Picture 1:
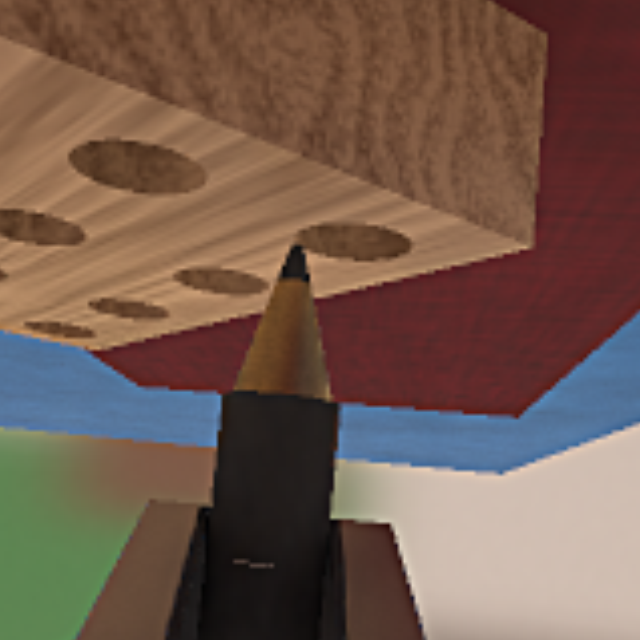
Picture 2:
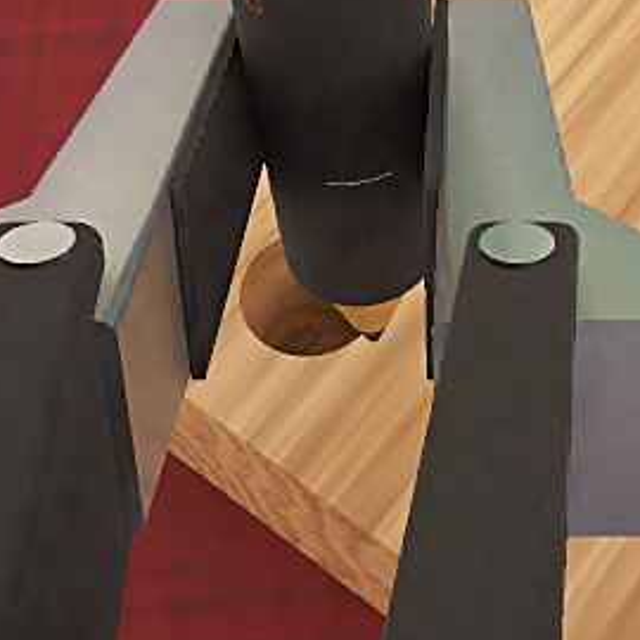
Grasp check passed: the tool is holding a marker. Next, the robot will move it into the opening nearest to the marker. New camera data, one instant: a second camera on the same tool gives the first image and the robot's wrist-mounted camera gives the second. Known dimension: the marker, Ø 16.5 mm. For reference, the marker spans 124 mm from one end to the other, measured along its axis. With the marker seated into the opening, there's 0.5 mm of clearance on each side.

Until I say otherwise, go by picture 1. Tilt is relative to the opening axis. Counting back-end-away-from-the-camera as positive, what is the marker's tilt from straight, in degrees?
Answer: 2 degrees
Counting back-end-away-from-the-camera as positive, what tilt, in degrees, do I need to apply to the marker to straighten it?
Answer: -2 degrees
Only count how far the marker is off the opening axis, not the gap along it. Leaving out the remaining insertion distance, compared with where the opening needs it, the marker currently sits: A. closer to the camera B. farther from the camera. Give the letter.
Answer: A
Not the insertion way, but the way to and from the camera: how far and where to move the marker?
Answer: 8.1 mm farther from the camera
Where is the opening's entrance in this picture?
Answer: [353, 242]
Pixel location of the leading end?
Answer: [297, 245]
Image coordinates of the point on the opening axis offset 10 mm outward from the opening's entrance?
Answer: [347, 308]
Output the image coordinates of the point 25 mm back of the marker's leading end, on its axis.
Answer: [279, 422]
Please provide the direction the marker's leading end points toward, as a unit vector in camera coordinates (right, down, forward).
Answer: [0.10, -0.99, 0.08]
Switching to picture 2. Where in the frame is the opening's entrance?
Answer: [310, 291]
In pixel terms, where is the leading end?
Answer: [373, 336]
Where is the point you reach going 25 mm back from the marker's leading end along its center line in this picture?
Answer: [359, 221]
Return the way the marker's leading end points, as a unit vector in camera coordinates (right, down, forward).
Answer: [0.00, 0.61, 0.79]
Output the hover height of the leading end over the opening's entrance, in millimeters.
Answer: 3.7
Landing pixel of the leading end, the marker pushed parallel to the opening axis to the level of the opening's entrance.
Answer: [375, 349]
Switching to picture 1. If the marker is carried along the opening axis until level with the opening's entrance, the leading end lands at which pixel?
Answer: [299, 220]
